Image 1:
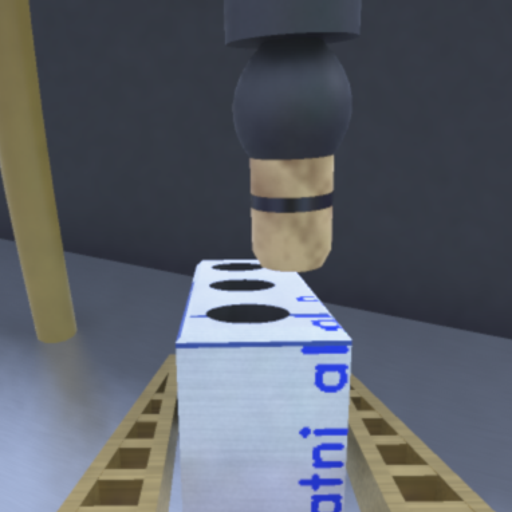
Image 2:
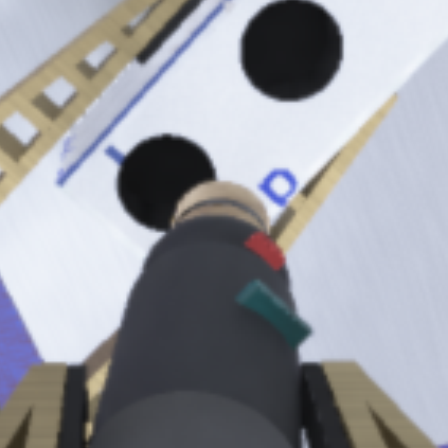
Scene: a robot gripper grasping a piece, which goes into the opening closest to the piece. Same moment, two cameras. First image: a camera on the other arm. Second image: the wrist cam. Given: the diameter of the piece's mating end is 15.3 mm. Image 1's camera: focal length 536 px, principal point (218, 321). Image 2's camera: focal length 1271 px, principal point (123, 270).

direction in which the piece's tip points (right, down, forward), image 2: [0.11, -0.38, 0.92]
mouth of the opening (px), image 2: (166, 183)
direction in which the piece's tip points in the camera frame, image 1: [0.05, 0.93, 0.37]
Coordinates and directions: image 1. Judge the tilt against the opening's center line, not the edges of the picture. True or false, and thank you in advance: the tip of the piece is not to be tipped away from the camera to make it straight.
True
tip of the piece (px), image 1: (291, 263)
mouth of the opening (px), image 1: (247, 313)
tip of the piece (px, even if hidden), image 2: (222, 220)
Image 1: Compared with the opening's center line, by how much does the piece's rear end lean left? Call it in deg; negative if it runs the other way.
1.2
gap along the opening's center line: 9.3 mm
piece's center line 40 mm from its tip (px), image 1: (291, 37)
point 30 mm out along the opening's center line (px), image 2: (172, 235)
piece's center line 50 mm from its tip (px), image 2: (206, 358)
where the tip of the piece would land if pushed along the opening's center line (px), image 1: (290, 308)
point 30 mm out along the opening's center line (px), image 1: (246, 154)
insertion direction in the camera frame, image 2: [0.00, -0.31, 0.95]
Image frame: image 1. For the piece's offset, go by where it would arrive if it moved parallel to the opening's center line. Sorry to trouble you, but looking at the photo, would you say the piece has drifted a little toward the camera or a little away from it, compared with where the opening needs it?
away
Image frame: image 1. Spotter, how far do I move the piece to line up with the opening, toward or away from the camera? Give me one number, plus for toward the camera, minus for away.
+3.8 mm
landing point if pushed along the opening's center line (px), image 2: (218, 205)
